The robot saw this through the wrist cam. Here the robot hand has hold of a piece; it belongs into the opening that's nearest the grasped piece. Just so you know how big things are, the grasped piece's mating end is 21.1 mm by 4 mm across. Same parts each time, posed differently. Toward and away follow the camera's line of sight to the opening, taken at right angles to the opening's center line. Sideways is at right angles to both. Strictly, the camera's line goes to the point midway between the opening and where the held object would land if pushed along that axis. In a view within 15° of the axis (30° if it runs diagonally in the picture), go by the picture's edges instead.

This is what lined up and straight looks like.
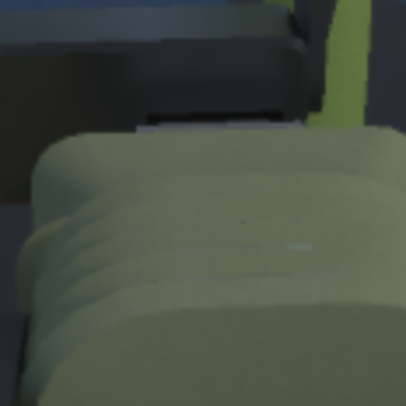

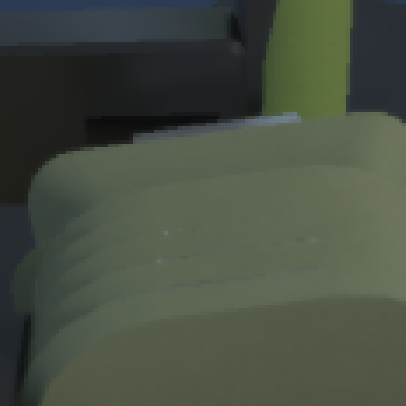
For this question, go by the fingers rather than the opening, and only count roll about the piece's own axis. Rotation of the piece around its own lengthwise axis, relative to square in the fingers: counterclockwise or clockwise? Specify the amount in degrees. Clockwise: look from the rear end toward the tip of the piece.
7 degrees counterclockwise

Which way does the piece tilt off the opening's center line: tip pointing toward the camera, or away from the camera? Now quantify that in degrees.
0 degrees

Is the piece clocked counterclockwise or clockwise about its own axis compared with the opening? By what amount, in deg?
7 degrees counterclockwise

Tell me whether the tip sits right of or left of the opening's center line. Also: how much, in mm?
9.9 mm right
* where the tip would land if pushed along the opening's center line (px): (214, 126)
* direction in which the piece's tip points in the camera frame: [0.03, -0.39, 0.92]

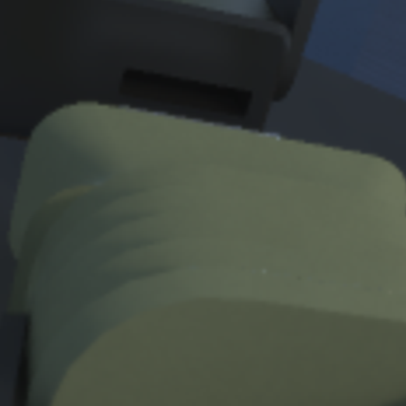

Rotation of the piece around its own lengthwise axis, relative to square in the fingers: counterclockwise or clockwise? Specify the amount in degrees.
15 degrees clockwise

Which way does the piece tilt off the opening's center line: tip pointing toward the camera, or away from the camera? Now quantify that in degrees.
2 degrees away

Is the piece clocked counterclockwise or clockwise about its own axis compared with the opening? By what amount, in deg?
1 degree counterclockwise

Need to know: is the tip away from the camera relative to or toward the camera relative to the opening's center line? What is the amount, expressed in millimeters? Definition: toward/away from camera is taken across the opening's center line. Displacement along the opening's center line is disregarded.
2.3 mm away

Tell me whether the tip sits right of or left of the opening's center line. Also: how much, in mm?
1.9 mm left
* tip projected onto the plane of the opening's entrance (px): (180, 109)
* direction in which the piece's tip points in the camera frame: [-0.04, -0.40, 0.91]

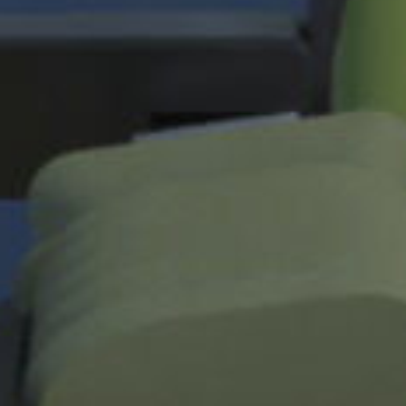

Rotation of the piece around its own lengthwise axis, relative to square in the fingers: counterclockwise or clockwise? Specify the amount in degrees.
7 degrees counterclockwise

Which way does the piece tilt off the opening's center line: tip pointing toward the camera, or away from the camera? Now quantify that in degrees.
5 degrees toward

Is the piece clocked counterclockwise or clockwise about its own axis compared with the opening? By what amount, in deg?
7 degrees counterclockwise

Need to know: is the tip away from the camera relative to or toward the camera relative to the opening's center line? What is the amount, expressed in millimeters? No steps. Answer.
0.2 mm toward

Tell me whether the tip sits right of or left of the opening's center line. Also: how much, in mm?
0.3 mm left
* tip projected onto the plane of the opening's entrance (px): (216, 125)
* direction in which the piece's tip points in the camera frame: [0.03, -0.39, 0.92]

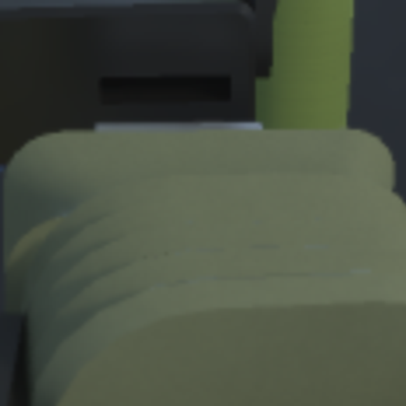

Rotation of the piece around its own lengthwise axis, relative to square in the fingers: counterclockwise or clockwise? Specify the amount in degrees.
4 degrees clockwise

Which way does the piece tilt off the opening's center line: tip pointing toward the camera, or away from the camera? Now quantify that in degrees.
1 degree toward

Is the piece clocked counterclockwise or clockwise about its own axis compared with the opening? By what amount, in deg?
4 degrees clockwise

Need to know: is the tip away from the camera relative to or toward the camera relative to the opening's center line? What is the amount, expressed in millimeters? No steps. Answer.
3.1 mm away

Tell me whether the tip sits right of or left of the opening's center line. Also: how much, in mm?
0.2 mm right
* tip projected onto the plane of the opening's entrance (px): (167, 106)
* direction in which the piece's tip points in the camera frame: [-0.08, -0.39, 0.92]
